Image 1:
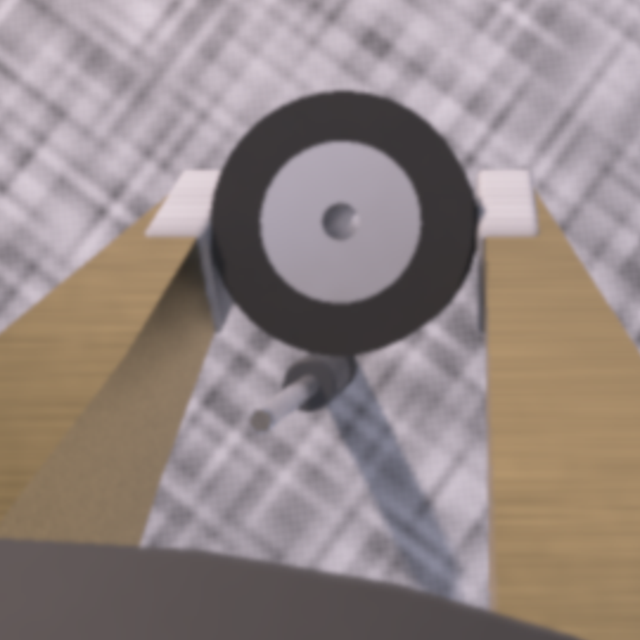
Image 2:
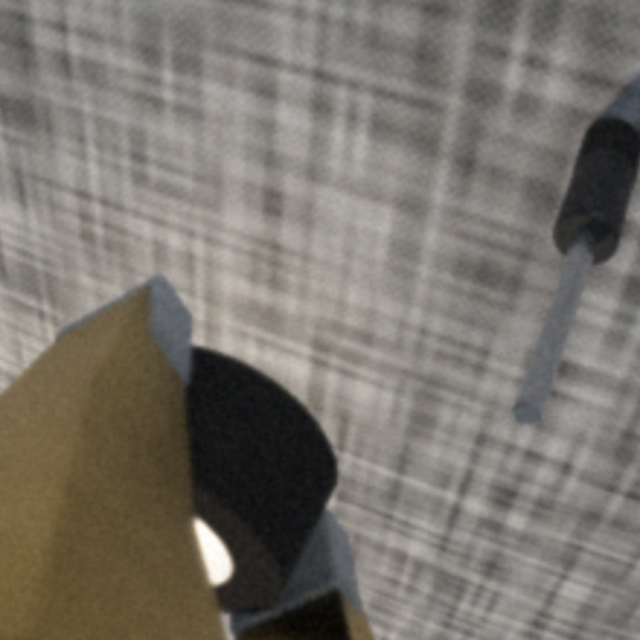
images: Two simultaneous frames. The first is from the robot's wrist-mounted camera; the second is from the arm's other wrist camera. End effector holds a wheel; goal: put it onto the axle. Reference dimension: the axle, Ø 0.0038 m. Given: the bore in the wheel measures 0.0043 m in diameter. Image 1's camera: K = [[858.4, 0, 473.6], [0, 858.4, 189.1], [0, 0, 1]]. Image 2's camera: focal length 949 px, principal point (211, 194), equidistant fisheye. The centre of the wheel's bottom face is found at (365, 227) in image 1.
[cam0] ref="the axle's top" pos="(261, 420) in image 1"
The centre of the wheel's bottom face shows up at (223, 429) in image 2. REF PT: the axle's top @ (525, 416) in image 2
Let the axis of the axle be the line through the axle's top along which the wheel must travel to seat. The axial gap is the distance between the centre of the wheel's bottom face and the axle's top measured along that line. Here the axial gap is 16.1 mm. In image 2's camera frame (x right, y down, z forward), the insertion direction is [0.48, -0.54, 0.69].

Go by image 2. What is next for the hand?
Swing the wheel's tail end 2° left, pivoting on its leading end. Move the wheel 31.8 mm right and 8.8 mm towards the camera. Then slide it straight on.
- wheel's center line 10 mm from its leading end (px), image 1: (351, 224)
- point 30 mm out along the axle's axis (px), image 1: (195, 469)
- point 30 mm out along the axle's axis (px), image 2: (445, 618)
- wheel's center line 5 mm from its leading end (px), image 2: (204, 460)
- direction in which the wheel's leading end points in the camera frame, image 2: [0.45, -0.58, 0.68]
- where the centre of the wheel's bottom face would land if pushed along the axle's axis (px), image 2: (281, 344)
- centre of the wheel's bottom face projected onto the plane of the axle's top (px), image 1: (379, 231)
